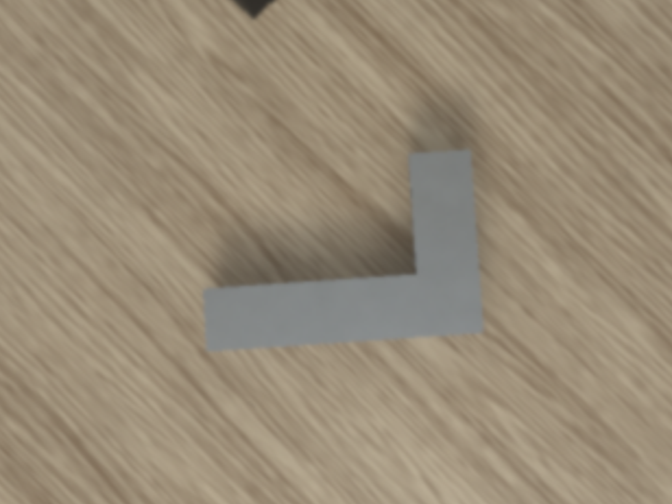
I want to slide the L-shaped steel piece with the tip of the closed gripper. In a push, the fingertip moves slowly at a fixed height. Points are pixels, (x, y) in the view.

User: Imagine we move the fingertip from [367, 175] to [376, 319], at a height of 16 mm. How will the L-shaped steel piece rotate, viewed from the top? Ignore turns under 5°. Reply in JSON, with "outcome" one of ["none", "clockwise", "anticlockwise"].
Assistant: {"outcome": "none"}
